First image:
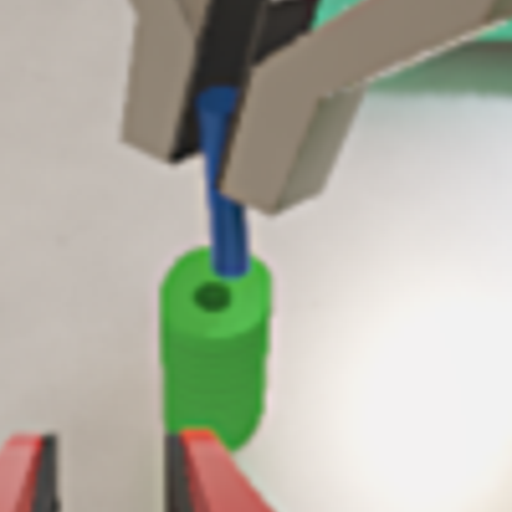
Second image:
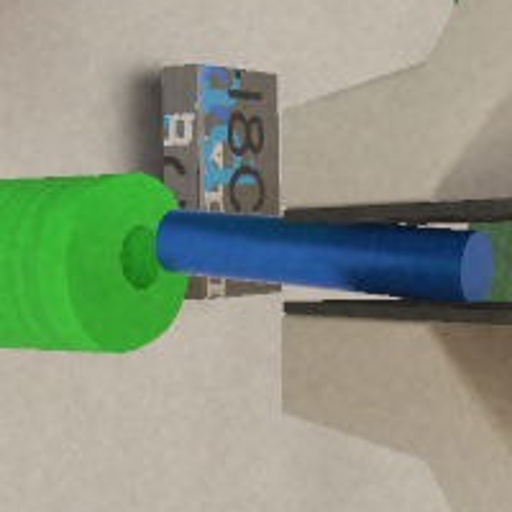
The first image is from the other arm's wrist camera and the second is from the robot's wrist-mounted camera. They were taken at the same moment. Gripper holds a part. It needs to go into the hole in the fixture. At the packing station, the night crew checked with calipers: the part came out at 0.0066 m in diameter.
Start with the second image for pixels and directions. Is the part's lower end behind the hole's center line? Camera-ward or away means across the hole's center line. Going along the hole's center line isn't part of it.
No

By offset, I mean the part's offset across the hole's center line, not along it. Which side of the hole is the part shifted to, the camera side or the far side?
The camera side, 2.6 mm.
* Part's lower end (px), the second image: (174, 240)
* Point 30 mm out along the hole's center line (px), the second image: (395, 256)
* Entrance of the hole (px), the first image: (213, 296)
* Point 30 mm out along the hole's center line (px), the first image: (214, 160)
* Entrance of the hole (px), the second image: (141, 257)
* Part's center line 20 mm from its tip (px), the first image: (224, 169)
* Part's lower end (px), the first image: (231, 265)
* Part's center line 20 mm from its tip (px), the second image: (347, 256)

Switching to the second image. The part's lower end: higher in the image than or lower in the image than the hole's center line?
Higher

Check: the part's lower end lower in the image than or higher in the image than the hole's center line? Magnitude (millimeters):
1.7 mm higher
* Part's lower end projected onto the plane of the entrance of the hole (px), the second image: (125, 241)
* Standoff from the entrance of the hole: 6.4 mm
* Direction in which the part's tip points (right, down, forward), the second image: [-0.81, -0.08, 0.59]
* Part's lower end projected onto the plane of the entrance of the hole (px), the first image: (230, 291)

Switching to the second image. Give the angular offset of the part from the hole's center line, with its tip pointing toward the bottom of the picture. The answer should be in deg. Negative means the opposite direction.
-5

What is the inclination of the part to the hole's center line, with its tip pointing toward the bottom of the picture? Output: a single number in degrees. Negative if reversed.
-5

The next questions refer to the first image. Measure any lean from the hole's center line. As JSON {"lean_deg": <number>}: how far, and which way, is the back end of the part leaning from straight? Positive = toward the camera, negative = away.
{"lean_deg": -3}

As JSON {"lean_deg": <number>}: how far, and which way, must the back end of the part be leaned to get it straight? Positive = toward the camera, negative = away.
{"lean_deg": 3}

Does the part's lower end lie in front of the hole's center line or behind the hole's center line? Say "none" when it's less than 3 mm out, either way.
none

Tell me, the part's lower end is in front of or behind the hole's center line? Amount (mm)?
1.2 mm behind
